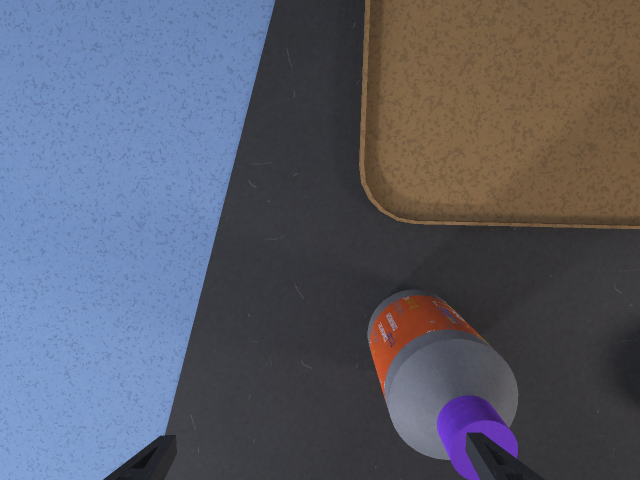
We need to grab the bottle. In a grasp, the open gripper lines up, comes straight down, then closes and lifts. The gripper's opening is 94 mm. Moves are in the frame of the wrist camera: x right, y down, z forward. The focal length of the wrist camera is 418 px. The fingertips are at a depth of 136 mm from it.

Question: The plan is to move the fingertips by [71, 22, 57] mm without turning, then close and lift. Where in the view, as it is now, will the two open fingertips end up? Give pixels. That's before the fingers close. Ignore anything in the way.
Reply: [373, 430] and [577, 429]

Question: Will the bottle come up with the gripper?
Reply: Yes.

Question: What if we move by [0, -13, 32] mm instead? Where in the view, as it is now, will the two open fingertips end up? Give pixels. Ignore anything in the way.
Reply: [203, 373] and [438, 371]

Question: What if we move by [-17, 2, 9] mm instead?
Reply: [136, 438] and [409, 436]

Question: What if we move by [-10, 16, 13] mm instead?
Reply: [161, 471] and [424, 469]

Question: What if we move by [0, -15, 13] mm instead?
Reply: [189, 383] and [452, 380]

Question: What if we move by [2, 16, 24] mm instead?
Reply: [202, 454] and [447, 452]

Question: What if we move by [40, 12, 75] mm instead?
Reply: [306, 394] and [492, 392]
